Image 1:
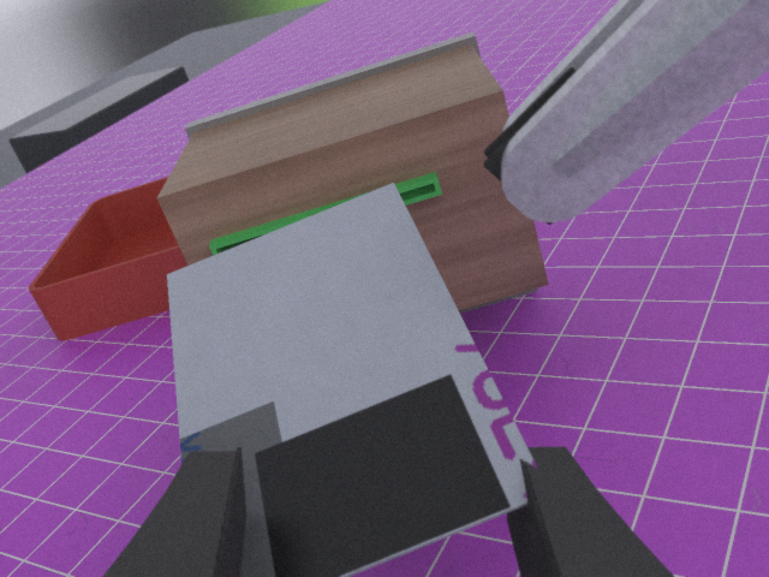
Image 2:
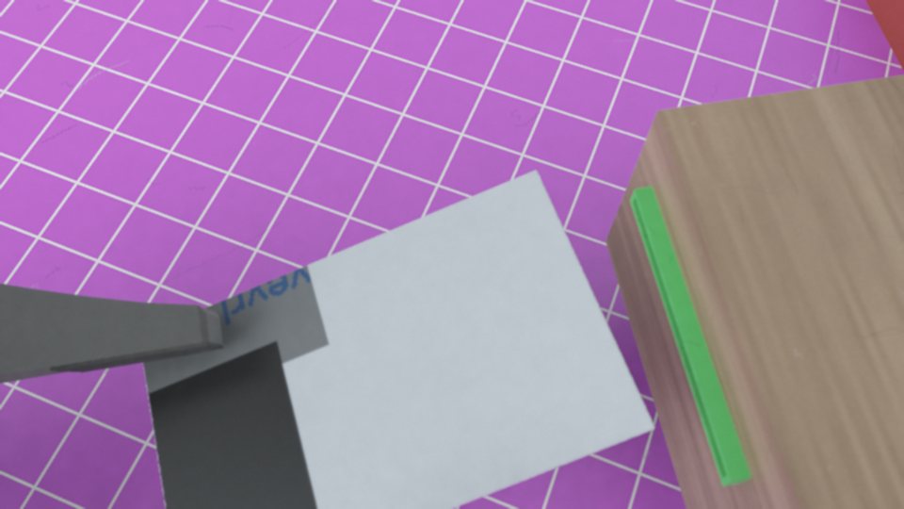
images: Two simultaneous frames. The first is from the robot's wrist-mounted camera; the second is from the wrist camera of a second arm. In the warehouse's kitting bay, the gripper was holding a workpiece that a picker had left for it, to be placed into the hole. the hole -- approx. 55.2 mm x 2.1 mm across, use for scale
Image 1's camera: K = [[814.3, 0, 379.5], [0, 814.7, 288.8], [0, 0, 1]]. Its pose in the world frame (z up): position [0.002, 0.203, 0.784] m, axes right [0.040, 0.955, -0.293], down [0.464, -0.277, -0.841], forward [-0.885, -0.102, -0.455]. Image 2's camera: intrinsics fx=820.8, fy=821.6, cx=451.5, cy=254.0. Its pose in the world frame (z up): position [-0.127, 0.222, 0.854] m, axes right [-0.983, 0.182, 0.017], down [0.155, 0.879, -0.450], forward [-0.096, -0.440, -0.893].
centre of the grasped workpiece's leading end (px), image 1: [280, 229]
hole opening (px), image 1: [324, 220]
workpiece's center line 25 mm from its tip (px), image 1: [300, 299]
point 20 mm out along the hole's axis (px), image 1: [322, 256]
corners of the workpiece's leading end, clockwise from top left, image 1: [172, 271], [387, 184], [388, 187], [174, 274]
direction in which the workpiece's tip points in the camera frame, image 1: [-0.24, -0.61, 0.76]
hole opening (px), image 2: [675, 327]
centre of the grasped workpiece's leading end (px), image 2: [591, 288]
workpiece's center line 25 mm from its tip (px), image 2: [462, 340]
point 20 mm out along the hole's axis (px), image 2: [570, 345]
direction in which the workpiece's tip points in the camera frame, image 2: [0.92, -0.38, -0.06]
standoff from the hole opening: 15 mm
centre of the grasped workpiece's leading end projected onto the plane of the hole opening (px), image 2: [673, 275]
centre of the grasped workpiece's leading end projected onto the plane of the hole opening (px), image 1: [285, 203]
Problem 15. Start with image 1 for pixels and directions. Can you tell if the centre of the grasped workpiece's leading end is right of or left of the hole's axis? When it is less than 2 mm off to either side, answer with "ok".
left
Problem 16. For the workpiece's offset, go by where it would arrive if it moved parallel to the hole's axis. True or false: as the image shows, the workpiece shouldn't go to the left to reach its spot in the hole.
True
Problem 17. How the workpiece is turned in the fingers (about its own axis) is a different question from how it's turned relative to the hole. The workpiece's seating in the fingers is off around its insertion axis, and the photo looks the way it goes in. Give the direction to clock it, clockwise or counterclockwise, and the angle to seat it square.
clockwise, 18°
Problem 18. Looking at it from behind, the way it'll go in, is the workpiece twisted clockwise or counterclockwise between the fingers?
counterclockwise
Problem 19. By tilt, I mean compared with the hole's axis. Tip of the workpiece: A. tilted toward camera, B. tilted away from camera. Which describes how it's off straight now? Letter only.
A
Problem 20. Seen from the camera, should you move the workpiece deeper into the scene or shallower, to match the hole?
Deeper
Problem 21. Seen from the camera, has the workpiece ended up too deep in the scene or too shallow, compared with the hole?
Too shallow
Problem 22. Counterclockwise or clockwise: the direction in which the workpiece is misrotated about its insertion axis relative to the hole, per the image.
counterclockwise
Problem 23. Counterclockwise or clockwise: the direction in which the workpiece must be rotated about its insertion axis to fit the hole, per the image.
clockwise
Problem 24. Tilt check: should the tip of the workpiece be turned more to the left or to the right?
right
